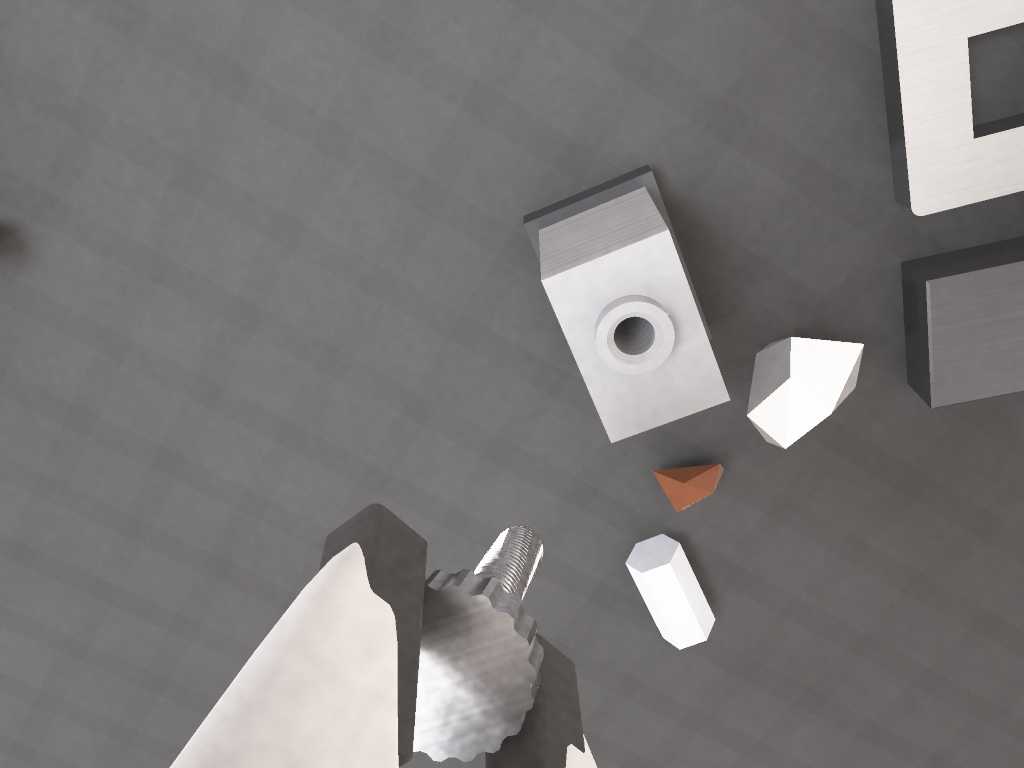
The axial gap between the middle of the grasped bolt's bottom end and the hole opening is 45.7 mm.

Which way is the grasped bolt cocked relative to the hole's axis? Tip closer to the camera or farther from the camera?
farther
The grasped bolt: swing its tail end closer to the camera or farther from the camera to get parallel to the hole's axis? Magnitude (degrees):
farther, 21.2°
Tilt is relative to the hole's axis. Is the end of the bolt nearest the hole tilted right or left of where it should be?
right
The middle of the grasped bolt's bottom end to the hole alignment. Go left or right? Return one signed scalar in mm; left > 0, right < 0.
-25
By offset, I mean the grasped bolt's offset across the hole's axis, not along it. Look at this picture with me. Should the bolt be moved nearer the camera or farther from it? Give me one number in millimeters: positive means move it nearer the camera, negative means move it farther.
+15 mm
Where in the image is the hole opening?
(635, 338)
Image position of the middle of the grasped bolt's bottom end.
(520, 548)
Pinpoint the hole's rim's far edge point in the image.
(636, 357)
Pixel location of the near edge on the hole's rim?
(633, 319)
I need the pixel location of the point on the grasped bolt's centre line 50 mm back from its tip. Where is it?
(450, 667)
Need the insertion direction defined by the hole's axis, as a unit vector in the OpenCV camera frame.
[0.01, -0.42, 0.91]
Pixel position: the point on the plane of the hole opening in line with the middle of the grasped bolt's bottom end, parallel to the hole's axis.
(521, 420)
